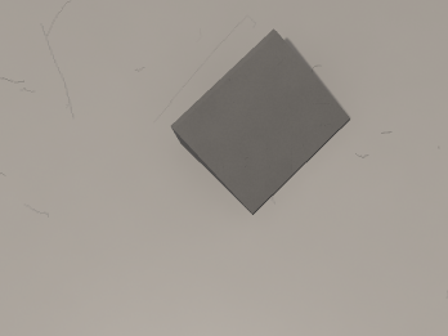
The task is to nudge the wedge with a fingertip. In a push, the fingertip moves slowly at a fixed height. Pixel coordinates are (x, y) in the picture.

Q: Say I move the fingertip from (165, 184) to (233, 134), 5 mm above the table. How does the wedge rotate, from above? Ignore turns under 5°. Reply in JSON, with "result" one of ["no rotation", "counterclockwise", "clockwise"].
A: {"result": "no rotation"}
